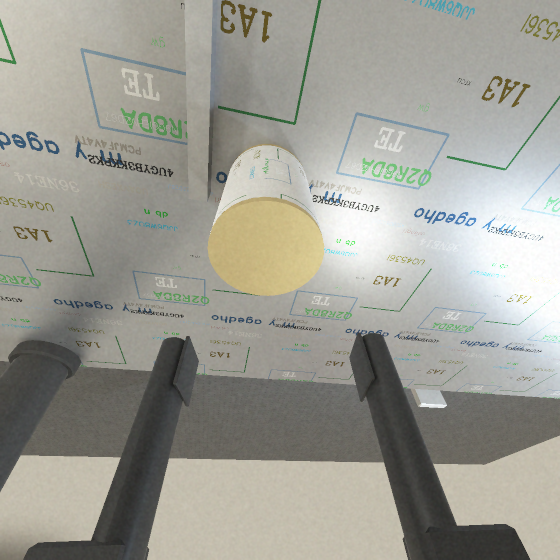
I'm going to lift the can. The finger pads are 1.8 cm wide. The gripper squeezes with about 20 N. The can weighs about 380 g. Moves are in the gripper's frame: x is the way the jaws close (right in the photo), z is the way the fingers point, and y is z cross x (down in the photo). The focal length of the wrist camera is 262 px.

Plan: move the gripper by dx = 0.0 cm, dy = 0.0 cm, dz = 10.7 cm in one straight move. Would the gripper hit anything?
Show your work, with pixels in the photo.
Path of the gripper's tip: [274, 347] to [272, 219]
Height above the table: 18.3 cm to 7.6 cm
After 7.4 cm, a finger hits the can at [220, 258].
Answer: Yes

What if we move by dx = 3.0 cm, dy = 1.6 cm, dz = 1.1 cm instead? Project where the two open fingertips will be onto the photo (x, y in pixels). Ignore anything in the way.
[268, 345] and [401, 342]

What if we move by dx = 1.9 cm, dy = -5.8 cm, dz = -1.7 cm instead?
[209, 261] and [502, 257]

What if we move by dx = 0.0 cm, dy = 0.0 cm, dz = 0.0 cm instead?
[193, 348] and [351, 345]

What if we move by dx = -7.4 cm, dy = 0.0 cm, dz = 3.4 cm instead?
[61, 293] and [193, 290]

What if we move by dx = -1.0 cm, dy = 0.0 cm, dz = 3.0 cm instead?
[187, 297] and [319, 295]

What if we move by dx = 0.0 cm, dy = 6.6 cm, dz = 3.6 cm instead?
[226, 357] and [322, 355]

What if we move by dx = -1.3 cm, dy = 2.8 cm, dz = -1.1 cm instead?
[174, 405] and [319, 401]
